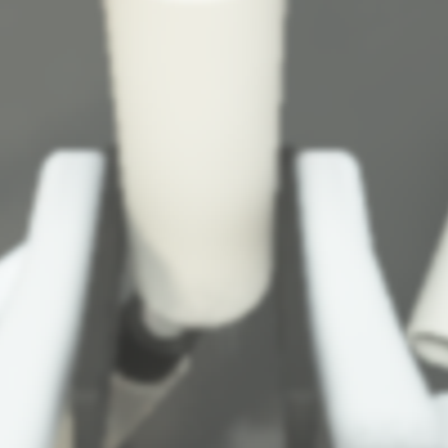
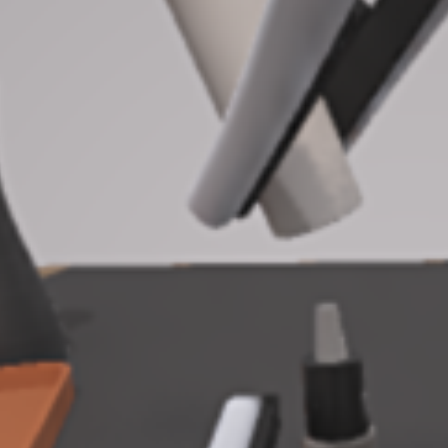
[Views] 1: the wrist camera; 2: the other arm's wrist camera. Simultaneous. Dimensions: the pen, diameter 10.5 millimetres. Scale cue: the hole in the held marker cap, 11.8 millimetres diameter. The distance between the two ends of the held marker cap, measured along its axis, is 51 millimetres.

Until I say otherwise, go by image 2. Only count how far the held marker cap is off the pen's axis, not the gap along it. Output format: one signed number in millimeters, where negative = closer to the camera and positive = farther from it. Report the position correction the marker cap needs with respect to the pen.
2.0
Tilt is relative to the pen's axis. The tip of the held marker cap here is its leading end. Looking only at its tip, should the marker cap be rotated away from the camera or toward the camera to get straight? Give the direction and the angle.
Toward the camera, 2°
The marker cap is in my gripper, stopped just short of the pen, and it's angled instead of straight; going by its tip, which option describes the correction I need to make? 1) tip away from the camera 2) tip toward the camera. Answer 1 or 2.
2
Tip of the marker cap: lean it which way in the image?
Left
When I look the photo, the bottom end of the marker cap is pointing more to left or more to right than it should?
right
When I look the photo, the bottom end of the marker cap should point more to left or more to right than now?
left
